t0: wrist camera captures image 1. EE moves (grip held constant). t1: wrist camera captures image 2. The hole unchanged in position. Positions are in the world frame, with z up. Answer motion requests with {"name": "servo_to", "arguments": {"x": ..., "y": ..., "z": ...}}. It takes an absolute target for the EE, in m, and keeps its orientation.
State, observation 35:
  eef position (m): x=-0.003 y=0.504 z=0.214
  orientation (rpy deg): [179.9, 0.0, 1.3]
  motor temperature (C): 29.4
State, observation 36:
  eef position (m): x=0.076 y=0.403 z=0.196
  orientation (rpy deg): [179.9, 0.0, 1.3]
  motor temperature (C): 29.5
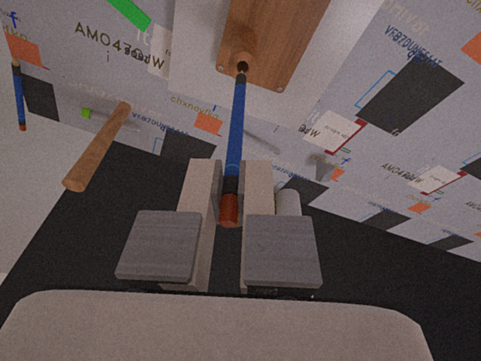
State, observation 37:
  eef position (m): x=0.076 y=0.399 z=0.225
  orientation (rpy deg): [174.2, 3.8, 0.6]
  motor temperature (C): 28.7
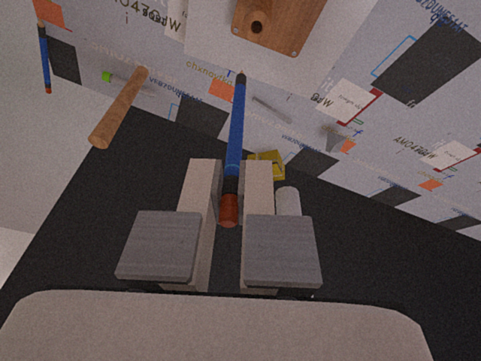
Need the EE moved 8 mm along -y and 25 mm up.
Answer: {"name": "servo_to", "arguments": {"x": 0.076, "y": 0.391, "z": 0.250}}
